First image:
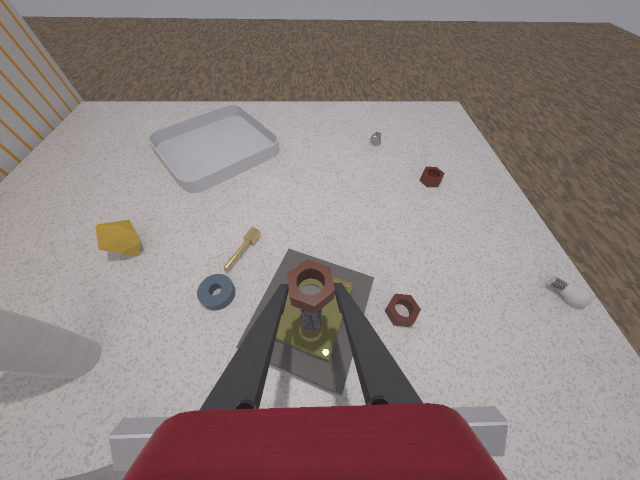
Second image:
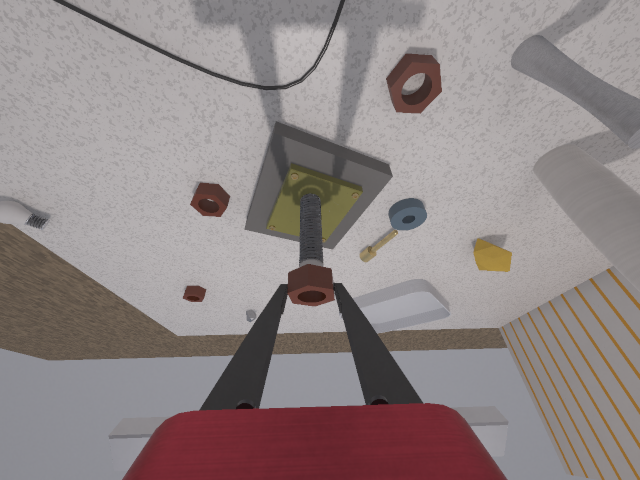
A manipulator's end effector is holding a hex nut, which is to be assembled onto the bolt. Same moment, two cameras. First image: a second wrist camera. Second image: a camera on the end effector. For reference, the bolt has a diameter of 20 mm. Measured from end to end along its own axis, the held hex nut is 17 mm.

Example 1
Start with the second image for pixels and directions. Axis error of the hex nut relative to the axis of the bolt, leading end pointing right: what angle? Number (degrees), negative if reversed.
0

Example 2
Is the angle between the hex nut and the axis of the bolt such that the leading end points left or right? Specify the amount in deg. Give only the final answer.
0°

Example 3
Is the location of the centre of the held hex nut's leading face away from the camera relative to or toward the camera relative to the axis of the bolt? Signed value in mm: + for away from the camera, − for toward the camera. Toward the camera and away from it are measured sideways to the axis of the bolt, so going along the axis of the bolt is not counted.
-0.3

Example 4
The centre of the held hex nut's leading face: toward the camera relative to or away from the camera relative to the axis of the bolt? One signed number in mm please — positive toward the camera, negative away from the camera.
0.3
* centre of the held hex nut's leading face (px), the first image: (310, 290)
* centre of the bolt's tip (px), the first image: (311, 294)
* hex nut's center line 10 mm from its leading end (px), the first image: (310, 285)
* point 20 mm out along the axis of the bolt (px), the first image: (310, 284)
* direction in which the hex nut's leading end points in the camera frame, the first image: [-0.01, 0.57, 0.82]
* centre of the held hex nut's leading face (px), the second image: (311, 276)
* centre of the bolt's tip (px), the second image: (311, 266)
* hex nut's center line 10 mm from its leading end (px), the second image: (311, 288)
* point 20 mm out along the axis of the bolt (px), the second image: (311, 290)
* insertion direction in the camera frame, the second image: [-0.03, -0.79, 0.61]
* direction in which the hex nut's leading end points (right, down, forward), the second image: [-0.03, -0.79, 0.61]
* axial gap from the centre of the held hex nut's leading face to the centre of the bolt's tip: 8.4 mm
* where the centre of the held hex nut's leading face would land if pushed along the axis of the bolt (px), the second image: (311, 266)
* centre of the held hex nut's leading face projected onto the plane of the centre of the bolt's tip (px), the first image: (311, 295)

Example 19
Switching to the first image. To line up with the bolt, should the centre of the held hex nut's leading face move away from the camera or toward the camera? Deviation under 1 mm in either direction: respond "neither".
neither
